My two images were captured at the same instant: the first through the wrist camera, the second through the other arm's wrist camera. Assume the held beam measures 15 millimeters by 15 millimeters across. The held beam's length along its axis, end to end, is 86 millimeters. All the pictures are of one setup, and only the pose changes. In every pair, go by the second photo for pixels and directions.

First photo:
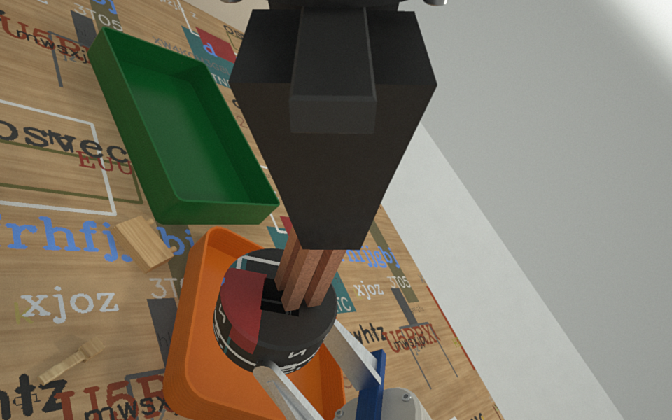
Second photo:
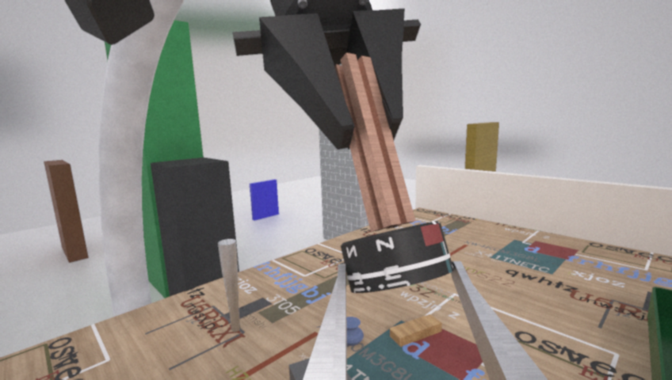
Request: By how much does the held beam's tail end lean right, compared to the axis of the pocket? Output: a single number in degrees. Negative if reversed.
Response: 0
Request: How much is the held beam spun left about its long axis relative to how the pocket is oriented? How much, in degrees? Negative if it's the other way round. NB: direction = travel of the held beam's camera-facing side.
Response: -22
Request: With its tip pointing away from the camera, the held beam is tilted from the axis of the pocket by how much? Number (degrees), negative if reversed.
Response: -2
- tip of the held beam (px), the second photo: (393, 226)
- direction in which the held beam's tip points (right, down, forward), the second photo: [0.22, 0.95, -0.21]

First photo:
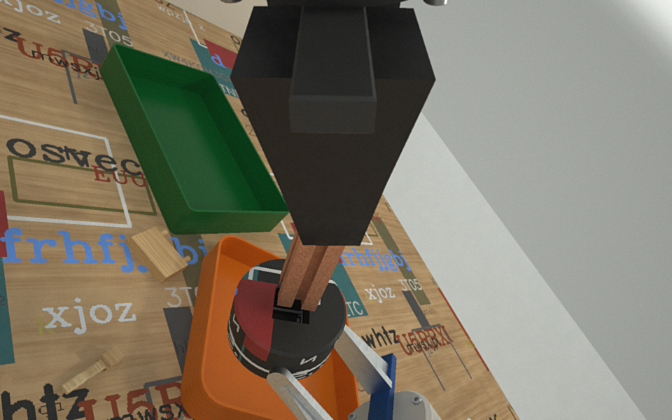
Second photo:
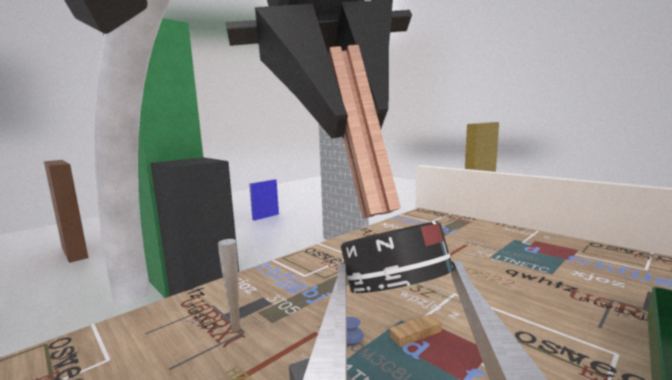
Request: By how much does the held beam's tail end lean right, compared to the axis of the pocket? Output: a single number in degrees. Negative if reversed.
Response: 0
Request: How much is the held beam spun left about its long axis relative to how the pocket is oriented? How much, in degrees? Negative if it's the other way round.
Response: 0
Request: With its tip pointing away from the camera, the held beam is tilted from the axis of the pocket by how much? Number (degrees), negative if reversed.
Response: 0
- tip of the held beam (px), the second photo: (381, 213)
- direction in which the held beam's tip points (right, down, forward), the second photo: [0.22, 0.96, -0.18]

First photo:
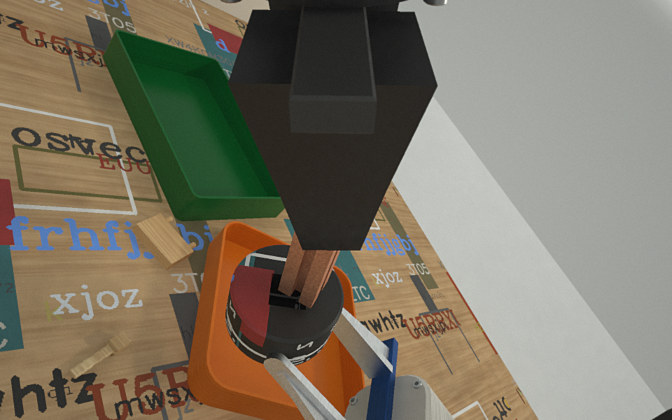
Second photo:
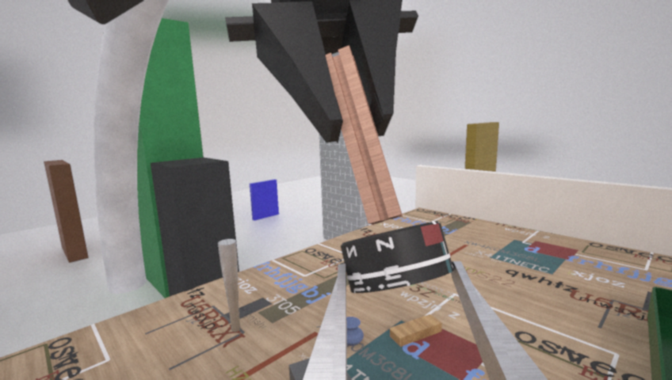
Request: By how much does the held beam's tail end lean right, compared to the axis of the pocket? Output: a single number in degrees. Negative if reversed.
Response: -2
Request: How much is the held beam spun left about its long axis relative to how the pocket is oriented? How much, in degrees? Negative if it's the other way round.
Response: 25
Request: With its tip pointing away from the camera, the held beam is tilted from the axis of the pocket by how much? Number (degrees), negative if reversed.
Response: -1
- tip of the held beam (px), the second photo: (386, 219)
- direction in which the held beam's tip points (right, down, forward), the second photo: [0.26, 0.95, -0.19]
